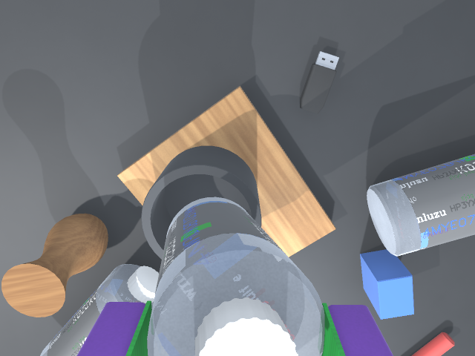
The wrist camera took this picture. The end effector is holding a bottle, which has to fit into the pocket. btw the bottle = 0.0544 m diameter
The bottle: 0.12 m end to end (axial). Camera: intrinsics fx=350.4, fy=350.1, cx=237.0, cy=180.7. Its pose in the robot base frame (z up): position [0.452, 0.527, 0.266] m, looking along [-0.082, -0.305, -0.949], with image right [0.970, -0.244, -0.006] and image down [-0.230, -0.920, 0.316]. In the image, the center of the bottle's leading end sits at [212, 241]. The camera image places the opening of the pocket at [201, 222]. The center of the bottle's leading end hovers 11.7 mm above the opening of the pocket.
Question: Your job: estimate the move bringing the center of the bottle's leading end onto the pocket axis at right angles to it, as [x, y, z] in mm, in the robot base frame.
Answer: [-5.7, 8.4, 0.0]
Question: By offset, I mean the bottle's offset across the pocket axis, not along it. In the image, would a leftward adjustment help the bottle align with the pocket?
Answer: Yes
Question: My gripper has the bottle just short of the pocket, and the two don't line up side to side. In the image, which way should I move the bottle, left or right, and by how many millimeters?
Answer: Left, 8.8 mm
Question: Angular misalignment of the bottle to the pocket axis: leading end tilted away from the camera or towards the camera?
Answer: Away
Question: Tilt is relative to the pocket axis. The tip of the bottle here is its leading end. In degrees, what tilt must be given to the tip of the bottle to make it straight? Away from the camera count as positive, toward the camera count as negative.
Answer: -13.9°
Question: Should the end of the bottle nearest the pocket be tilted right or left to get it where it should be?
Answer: right
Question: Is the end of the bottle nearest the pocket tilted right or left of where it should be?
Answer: left
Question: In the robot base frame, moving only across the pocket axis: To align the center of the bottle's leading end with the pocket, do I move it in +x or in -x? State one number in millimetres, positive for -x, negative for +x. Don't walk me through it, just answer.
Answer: 5.7
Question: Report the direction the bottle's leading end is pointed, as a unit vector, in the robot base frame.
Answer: [-0.20, -0.17, -0.96]
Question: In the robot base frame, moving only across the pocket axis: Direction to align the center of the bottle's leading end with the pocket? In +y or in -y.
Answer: +y
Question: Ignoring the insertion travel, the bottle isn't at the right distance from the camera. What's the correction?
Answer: Bring it closer to the camera.
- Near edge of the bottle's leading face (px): [219, 200]
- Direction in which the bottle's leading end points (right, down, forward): [-0.15, -0.10, 0.98]
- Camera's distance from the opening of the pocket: 22.2 cm
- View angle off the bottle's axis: 16.3°
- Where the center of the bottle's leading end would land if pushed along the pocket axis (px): [213, 232]
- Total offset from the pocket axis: 10.1 mm
